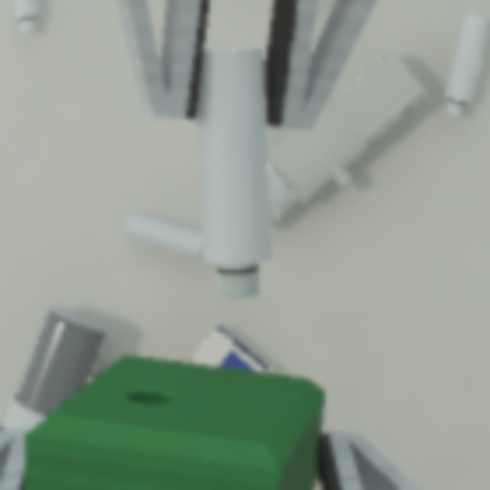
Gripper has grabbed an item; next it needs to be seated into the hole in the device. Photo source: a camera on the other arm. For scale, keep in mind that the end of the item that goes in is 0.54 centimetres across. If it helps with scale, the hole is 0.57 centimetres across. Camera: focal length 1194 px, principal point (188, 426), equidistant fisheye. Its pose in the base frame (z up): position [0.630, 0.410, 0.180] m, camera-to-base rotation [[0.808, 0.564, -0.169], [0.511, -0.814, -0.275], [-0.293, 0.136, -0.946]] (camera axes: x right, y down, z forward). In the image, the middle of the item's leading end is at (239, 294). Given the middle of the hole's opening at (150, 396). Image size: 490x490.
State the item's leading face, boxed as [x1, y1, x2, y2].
[218, 290, 259, 298]

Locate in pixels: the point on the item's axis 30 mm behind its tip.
(228, 60)

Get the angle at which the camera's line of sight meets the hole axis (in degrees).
72 deg

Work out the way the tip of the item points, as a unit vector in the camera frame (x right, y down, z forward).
[0.05, 0.95, 0.31]

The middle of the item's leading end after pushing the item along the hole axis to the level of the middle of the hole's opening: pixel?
(233, 382)

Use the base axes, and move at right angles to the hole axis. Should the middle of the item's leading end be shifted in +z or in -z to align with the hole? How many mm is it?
+z, 11 mm

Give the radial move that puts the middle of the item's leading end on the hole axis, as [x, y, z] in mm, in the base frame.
[-6.2, -5.0, 10.6]

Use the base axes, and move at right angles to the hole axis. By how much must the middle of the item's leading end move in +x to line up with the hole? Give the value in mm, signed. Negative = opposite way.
-6

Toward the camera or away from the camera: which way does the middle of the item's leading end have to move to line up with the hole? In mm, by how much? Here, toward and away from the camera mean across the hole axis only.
toward, 8 mm

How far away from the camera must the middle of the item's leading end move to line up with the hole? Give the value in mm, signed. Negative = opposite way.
-8

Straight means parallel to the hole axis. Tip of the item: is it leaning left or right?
Right.

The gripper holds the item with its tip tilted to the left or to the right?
The tip is tilted to the right.
